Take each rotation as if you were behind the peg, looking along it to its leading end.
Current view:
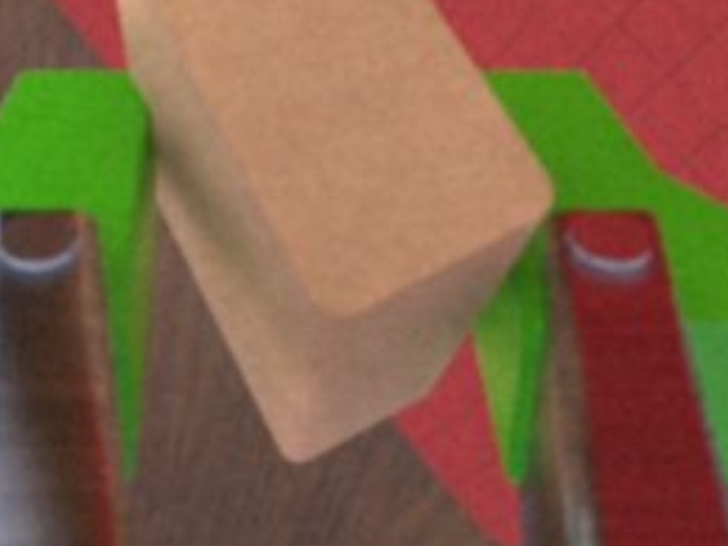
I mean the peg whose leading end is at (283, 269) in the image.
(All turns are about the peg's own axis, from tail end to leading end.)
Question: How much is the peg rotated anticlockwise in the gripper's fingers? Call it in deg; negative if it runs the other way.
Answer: 27
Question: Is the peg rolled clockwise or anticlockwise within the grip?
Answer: anticlockwise
